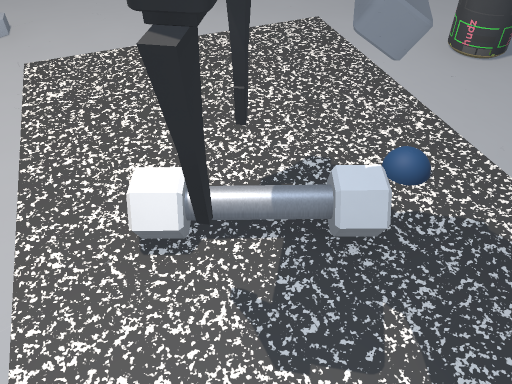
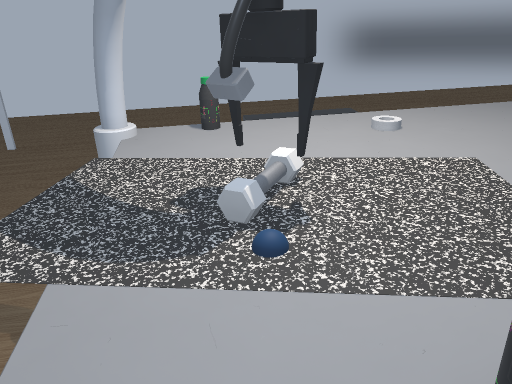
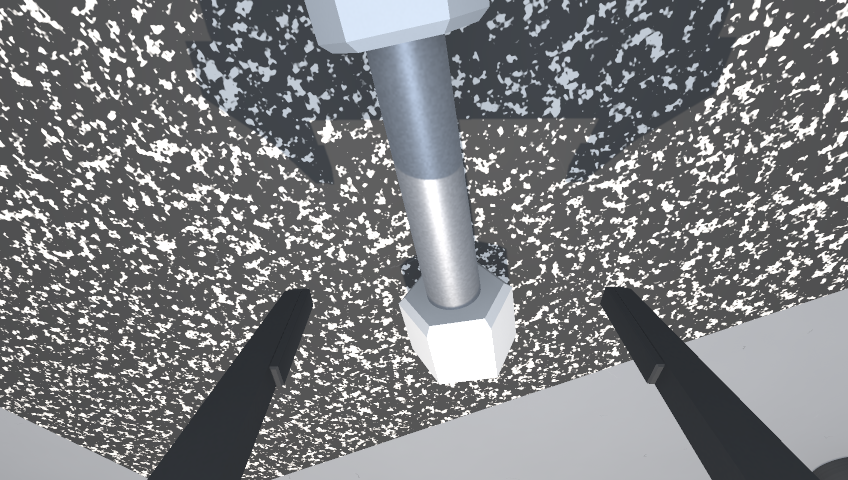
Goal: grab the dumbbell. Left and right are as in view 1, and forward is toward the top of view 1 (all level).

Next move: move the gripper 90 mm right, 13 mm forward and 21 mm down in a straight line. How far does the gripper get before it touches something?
All the way
